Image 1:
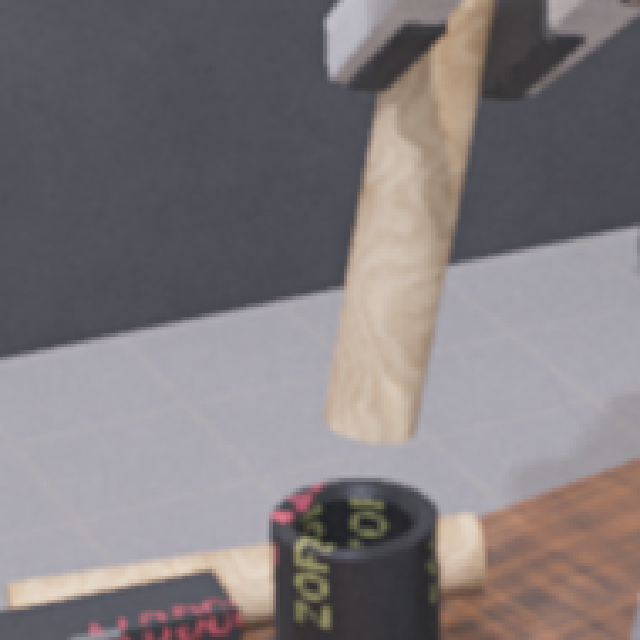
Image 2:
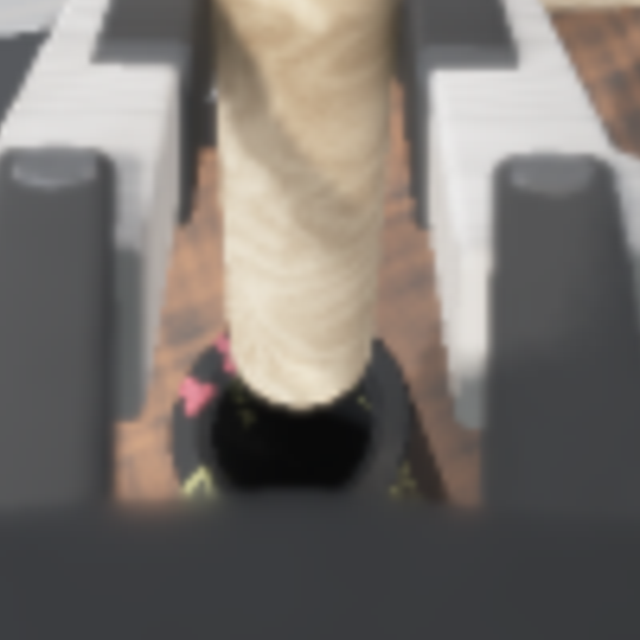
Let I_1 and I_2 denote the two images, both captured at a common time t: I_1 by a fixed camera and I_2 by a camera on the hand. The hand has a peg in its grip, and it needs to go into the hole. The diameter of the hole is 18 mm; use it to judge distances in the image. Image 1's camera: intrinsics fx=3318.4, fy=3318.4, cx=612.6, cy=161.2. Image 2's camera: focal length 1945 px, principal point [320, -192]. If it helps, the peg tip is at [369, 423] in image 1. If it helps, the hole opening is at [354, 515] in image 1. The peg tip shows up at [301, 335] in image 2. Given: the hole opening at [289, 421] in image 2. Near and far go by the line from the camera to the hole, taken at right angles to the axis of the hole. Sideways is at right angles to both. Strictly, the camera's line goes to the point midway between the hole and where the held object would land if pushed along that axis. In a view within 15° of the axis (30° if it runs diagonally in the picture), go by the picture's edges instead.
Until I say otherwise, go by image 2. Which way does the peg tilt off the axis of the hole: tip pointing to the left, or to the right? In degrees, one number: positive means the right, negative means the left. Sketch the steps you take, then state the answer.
Tip at [301, 335]
50 mm back along its center line: [304, 93]
If it were straight, that would be at [190, 91]
The difference has a component of 101.4 px to the right
At about 11.92 px/mm, that's 101.4 / 11.92 = 8.5 mm
Its back end leans asin(8.5 / 50) = 10° that way, so its tip points to the left
Answer: -10

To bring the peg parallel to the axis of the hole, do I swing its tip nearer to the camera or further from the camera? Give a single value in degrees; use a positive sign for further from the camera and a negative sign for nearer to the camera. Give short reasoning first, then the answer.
Tip at [301, 335]
50 mm back along its center line: [304, 93]
If it were straight, that would be at [190, 91]
The difference has a component of 46.6 px nearer to the camera
At about 10.03 px/mm, that's 46.6 / 10.03 = 4.6 mm
Its back end leans asin(4.6 / 50) = 5° that way, so its tip points further from the camera
Answer: -5
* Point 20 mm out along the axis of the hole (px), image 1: [350, 401]
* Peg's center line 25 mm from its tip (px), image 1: [395, 277]
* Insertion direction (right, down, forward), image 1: [0.00, 0.93, 0.37]
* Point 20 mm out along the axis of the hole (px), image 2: [251, 345]
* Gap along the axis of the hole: 13.9 mm
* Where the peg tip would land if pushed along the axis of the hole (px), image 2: [325, 388]
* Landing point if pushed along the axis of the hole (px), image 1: [372, 501]

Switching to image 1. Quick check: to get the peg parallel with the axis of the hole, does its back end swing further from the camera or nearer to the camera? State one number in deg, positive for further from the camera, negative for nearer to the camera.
-2
